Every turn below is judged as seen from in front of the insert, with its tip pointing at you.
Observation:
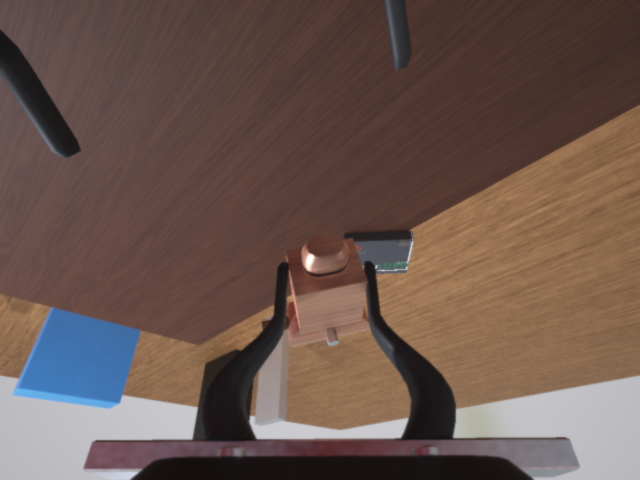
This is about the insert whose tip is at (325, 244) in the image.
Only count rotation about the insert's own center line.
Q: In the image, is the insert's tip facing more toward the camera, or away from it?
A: Toward

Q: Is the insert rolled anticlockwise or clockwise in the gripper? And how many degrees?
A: 13° anticlockwise
